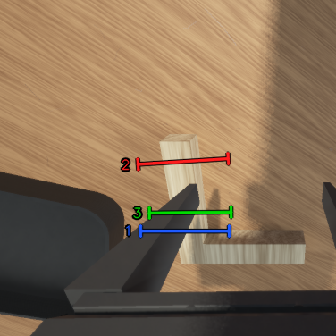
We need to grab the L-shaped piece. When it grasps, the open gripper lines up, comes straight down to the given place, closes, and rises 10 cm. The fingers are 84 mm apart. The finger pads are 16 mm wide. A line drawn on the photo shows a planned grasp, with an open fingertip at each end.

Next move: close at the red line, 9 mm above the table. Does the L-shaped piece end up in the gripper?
Yes.
